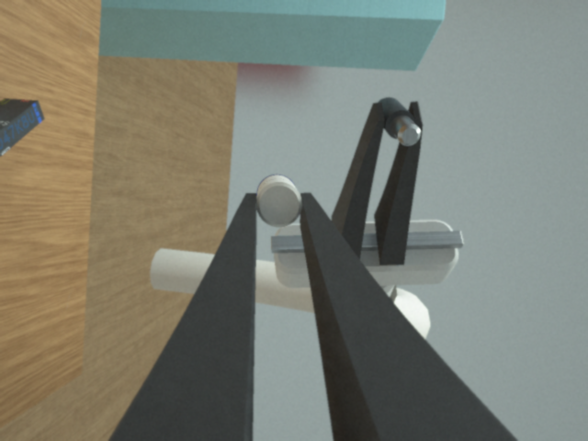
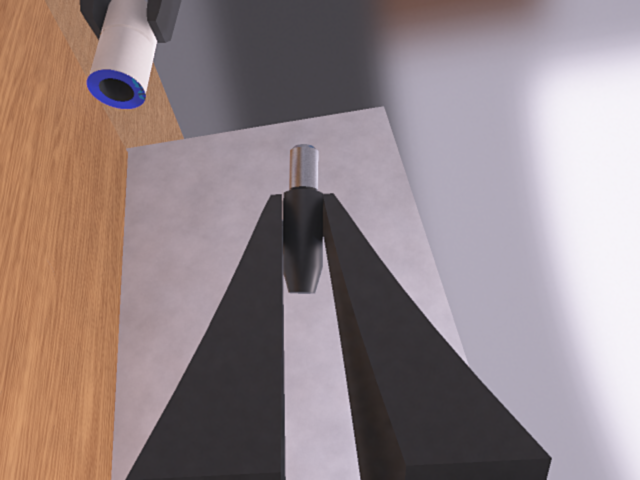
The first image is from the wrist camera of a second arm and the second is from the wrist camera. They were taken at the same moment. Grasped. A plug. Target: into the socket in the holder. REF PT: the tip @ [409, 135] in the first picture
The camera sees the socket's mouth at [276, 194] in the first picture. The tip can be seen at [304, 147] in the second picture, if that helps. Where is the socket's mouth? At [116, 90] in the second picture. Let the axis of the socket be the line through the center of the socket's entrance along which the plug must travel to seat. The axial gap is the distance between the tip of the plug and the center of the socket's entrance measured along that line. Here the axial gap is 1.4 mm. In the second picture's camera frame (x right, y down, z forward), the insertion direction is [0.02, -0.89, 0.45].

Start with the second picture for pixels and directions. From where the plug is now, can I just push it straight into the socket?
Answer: No. Tilt the plug's rear end 5 deg left and 17 deg closer to the camera, pivoting on its tip. Shift the plug 52 mm left and 9 mm closer to the camera. Then push it straight in.
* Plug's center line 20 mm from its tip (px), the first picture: [396, 120]
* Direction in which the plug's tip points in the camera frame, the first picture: [0.05, 0.46, -0.89]
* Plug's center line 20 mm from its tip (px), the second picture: [303, 214]
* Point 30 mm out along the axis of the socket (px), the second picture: [92, 189]
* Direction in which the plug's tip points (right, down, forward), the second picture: [0.01, -0.99, 0.16]
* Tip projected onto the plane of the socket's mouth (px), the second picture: [304, 143]
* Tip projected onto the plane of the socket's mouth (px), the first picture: [411, 135]
